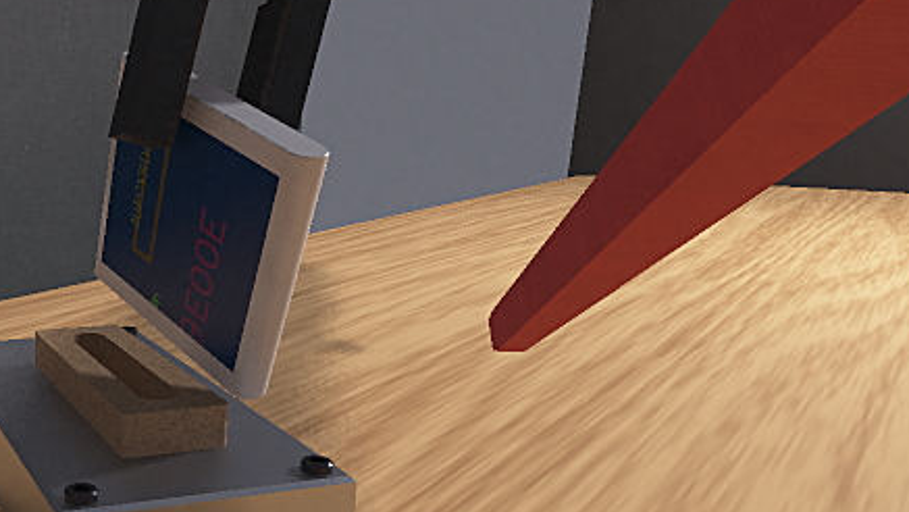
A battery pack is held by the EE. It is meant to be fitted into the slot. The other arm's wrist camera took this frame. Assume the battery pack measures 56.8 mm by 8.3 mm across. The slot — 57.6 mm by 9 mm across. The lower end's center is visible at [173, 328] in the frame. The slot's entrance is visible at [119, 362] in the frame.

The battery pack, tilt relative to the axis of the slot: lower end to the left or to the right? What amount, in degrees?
7° left
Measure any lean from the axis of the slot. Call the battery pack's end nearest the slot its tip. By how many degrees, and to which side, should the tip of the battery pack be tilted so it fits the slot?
7° to the right
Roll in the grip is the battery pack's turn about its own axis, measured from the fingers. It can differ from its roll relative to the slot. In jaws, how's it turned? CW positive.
-23°
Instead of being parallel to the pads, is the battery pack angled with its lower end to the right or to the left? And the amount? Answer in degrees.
14° right
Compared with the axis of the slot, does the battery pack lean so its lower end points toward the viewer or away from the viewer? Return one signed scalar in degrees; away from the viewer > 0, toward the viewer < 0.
19
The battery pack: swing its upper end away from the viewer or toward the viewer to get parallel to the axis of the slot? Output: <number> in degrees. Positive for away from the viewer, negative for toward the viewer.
19
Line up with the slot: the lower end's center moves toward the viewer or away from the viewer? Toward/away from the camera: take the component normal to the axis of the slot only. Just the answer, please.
away
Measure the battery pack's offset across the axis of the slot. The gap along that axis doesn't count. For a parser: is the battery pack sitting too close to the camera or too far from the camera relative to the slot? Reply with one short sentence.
It is too close to the camera.
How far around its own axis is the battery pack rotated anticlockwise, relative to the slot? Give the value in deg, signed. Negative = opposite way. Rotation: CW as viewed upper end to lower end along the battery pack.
17
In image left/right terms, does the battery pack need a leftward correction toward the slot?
Yes
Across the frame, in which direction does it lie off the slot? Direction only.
right
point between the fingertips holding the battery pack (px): [196, 158]
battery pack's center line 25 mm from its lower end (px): [193, 226]
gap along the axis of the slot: 10 mm
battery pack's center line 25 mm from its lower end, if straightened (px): [176, 214]
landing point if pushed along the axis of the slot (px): [172, 369]
